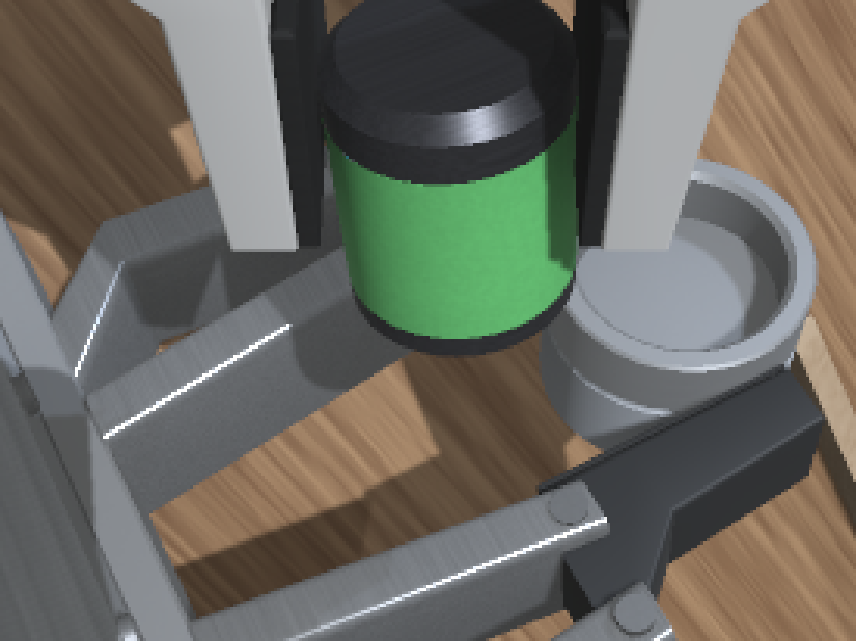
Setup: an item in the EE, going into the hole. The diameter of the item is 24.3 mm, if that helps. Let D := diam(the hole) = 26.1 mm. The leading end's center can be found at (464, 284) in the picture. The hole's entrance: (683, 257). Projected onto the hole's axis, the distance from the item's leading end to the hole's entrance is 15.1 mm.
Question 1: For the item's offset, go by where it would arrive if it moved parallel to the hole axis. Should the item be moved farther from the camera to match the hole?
Yes

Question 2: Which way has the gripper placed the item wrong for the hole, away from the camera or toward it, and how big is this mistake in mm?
Toward the camera, 19 mm.

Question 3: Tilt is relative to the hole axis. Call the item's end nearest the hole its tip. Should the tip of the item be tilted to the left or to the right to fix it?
The tip should be tilted to the left.

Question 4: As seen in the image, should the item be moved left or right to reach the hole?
Right

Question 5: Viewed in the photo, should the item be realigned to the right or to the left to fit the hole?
Right

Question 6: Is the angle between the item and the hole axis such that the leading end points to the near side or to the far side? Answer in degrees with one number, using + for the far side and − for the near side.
-7
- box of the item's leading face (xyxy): [371, 219, 556, 354]
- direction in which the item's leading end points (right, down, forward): [0.07, 0.59, 0.81]
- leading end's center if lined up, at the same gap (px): (700, 175)
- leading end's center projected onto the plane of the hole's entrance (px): (463, 362)
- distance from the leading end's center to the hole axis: 31 mm
